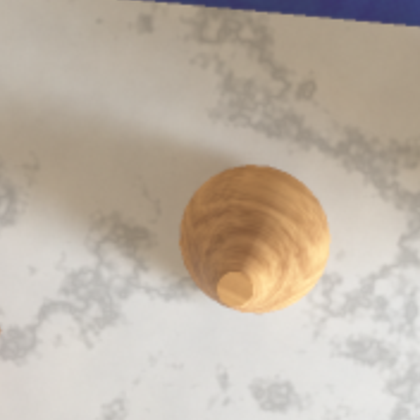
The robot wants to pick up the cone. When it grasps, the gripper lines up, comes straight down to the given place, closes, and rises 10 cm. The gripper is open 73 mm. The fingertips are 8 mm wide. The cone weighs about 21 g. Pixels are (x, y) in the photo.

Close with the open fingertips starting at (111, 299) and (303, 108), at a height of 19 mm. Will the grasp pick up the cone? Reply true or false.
false
